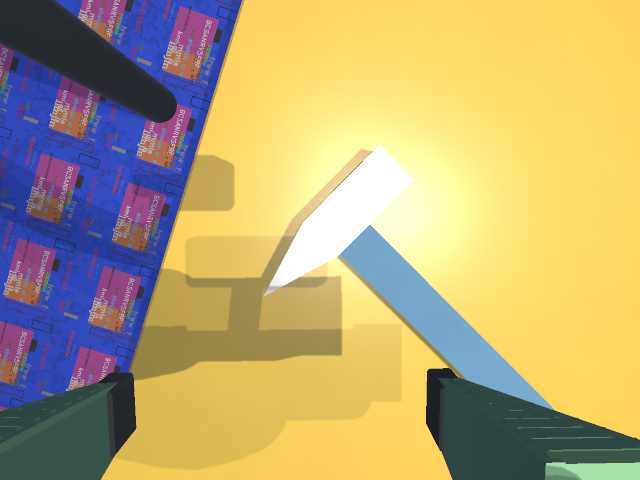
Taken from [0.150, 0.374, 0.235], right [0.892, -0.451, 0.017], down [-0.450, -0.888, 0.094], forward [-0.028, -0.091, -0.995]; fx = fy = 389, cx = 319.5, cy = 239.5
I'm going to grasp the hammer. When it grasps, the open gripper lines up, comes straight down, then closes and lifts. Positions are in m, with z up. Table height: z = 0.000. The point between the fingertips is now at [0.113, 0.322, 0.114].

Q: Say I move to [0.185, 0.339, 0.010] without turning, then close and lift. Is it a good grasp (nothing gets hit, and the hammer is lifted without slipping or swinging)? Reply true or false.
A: false
